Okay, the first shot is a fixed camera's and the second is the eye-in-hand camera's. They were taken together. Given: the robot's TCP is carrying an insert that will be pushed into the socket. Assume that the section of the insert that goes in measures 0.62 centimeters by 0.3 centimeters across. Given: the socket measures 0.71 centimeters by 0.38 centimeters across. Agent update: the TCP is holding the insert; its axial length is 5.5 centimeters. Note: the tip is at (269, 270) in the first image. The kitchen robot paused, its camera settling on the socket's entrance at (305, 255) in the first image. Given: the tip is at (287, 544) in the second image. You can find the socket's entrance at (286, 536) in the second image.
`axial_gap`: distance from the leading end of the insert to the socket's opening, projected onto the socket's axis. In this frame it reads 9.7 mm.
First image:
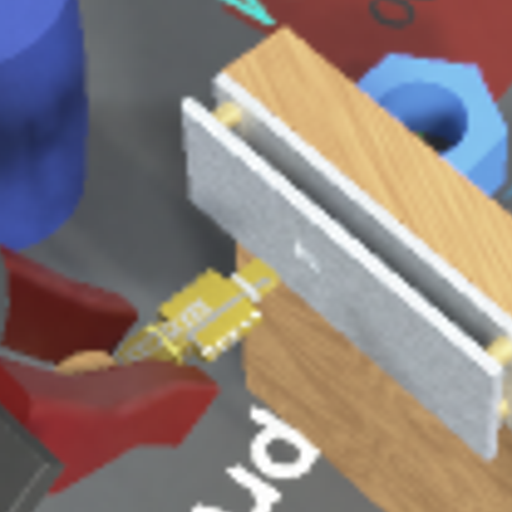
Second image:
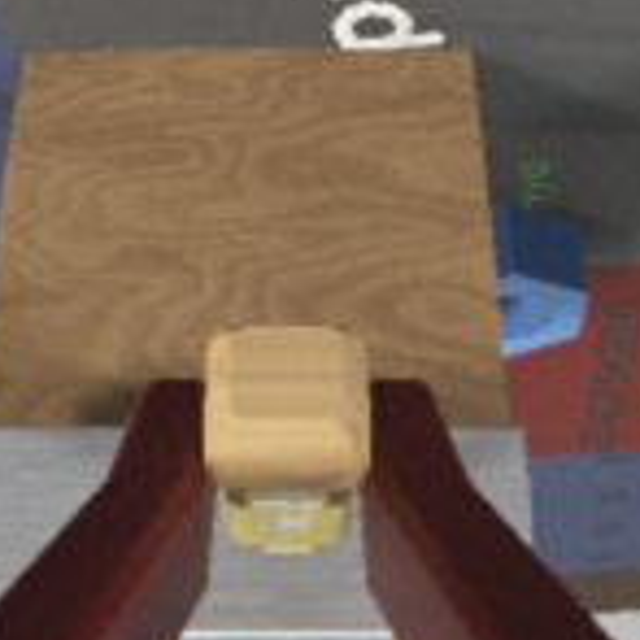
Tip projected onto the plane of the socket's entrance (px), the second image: (287, 563)
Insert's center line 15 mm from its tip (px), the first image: (212, 313)
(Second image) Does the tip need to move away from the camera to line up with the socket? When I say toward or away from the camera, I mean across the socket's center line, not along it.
Yes
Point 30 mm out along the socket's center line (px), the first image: (194, 340)
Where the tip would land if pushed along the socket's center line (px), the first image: (305, 243)
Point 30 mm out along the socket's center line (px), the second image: (286, 464)
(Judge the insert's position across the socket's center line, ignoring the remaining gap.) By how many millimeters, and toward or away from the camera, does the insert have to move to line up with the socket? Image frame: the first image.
3.5 mm away from the camera.
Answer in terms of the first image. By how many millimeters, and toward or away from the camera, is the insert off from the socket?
3.5 mm toward the camera.
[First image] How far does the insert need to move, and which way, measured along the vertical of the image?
2.0 mm toward the bottom
